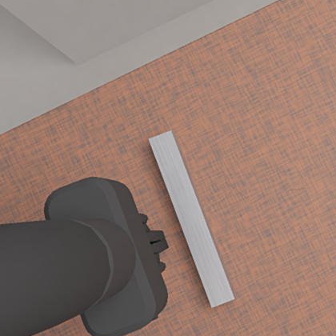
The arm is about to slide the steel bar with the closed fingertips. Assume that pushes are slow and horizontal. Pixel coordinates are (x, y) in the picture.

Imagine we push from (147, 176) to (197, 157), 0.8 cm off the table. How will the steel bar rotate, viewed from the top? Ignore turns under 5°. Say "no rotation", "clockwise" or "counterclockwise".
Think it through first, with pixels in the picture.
In the picture, it goes mostly right.
The center of mass is at (193, 218).
The push's line passes above the center of mass.
Pushing right, above the center of mass, turns it clockwise.
Answer: clockwise
